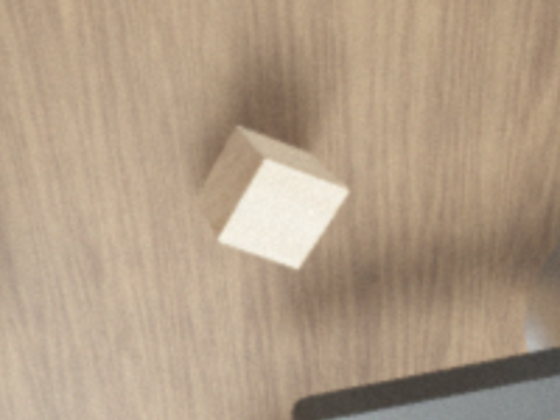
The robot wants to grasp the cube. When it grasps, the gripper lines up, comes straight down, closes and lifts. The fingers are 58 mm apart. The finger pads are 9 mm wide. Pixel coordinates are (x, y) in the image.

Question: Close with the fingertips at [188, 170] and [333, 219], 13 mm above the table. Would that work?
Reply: Yes.
